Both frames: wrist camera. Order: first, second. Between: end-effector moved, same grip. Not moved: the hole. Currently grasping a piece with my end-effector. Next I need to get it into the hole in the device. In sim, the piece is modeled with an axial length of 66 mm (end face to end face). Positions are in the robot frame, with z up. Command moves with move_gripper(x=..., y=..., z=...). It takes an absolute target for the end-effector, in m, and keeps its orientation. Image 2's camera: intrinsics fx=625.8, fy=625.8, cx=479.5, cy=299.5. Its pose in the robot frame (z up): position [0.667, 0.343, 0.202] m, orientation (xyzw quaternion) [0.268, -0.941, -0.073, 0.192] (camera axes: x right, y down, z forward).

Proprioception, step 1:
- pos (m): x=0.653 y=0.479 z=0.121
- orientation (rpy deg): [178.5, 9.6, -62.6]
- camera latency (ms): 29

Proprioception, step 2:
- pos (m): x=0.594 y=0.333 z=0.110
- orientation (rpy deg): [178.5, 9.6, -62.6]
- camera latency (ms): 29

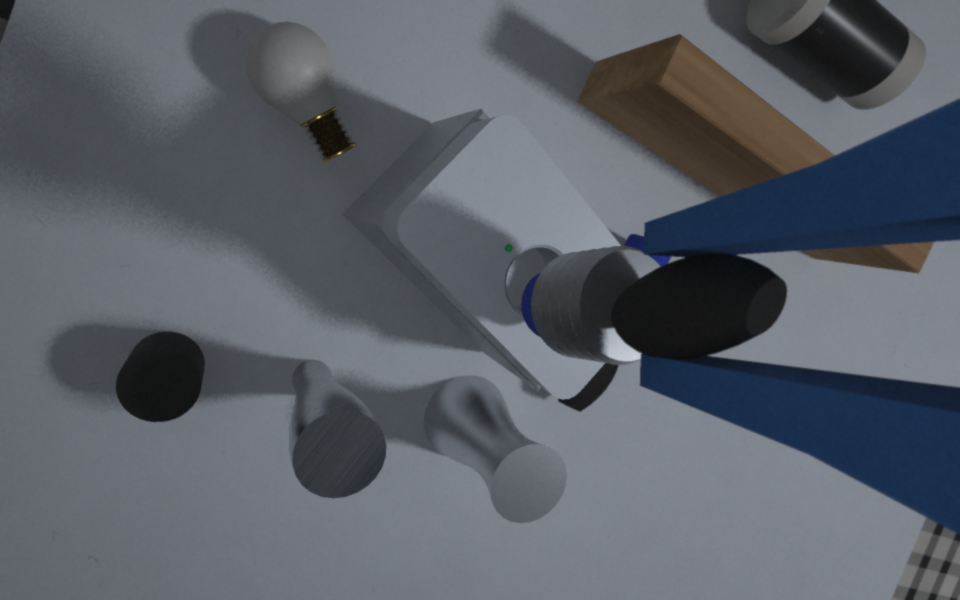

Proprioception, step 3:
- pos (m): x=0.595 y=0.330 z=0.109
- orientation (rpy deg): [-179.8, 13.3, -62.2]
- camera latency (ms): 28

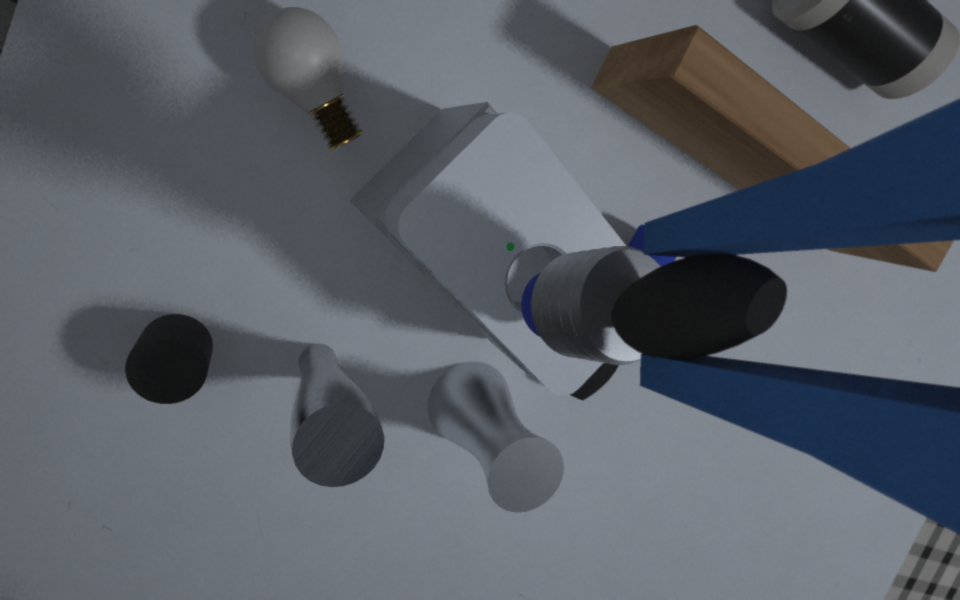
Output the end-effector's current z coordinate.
0.109
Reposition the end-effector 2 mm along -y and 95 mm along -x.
move_gripper(x=0.500, y=0.328, z=0.109)
